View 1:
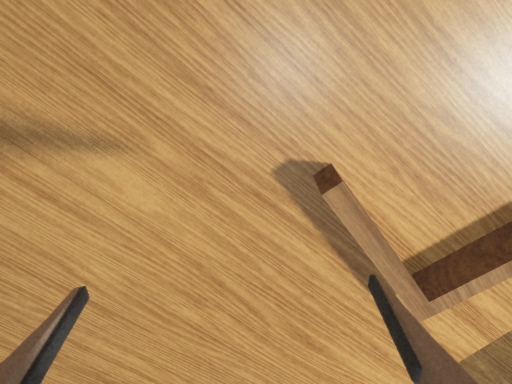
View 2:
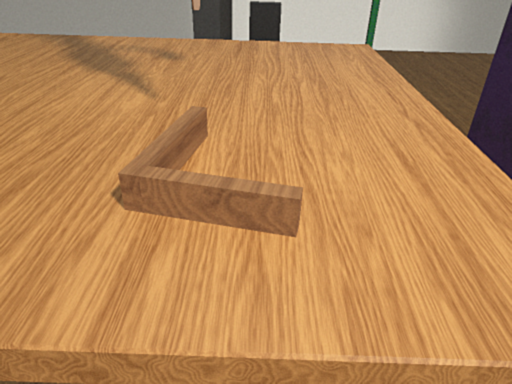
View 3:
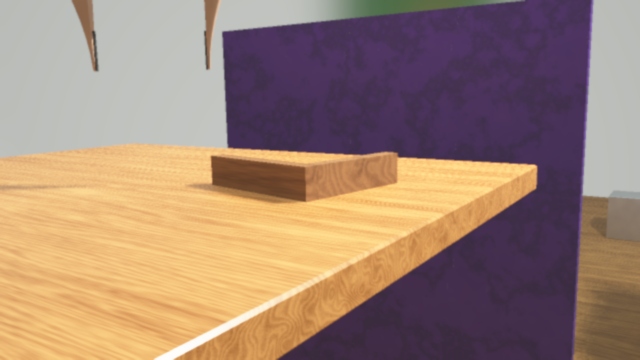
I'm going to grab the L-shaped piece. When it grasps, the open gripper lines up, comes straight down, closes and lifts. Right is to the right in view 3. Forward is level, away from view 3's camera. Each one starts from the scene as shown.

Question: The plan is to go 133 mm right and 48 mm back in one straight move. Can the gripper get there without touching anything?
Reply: Yes

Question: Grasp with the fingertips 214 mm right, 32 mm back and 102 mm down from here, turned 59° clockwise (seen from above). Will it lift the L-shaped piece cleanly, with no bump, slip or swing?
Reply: Yes

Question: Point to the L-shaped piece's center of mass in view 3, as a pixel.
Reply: [301, 175]
